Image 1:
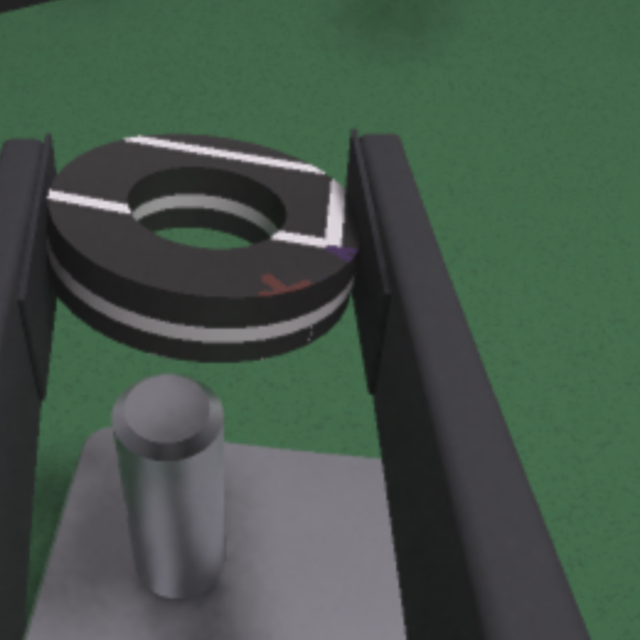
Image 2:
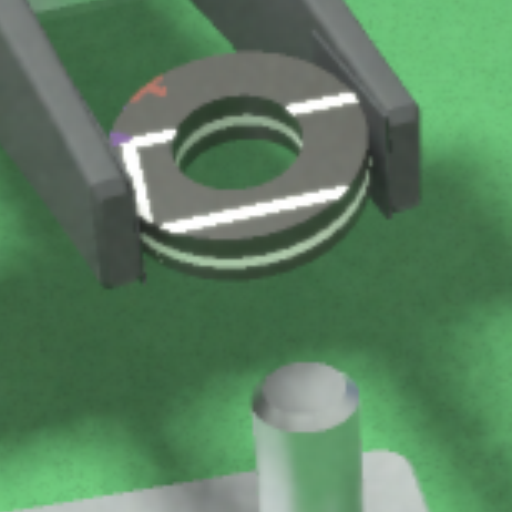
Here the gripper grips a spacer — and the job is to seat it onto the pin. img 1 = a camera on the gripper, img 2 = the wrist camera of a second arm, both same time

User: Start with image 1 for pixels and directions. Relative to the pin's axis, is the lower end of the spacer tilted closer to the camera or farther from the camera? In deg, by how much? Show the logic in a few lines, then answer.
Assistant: Lower end at (199, 268)
10 mm back along its center line: (208, 198)
If it were straight, that would be at (198, 207)
The difference has a component of 11.3 px farther from the camera
At about 5.73 px/mm, that's 11.3 / 5.73 = 2.0 mm
Its tail end leans asin(2.0 / 10) = 12° that way, so its lower end points closer to the camera
Answer: Closer, 12°
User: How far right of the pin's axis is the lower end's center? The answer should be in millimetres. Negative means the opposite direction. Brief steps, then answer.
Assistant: Lower end at (199, 268), pin at (166, 408)
Gap along the axis ≈ 35.8 mm
Pushed straight on, it lands at (204, 435)
Its miss has a component of 35.9 px right
Scale that way ≈ 6.75 px/mm
Offset = 35.9 / 6.75 = 5.3 mm
Answer: 5.3
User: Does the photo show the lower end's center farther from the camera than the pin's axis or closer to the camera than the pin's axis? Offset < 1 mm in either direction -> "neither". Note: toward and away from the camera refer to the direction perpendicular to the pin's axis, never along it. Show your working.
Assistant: Image 1: lower end at (199, 268), pin at (166, 408)
Image 2: lower end at (243, 185), pin at (304, 387)
Let g be the gap along the axis, d the offset away from image 1's camera, and s the offset to the right in image 1
s ≈ 5.3 mm
In image 1 it looks 16.8 mm out along the axis: 0.6 g + 0.8 d - 0.02 s = 16.8
In image 2 it looks 29.9 mm out along the axis: 0.78 g - 0.58 d - 0.23 s = 29.9
Solving: g = 35.7 mm, d = -5.6 mm
Answer: Closer
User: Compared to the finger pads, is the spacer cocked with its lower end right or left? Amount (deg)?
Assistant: Left, 7°
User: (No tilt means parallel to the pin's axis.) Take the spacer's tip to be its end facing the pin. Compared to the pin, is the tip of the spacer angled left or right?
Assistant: Left.
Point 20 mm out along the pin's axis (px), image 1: (160, 321)
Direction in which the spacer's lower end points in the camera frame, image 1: [-0.13, 0.92, 0.37]
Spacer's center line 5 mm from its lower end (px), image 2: (240, 161)
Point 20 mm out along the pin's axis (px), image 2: (297, 283)
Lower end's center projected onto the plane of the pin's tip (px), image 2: (259, 378)
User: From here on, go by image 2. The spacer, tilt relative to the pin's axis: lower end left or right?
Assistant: Right
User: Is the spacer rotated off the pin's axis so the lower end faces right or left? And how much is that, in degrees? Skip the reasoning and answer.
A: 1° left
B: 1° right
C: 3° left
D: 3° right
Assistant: D
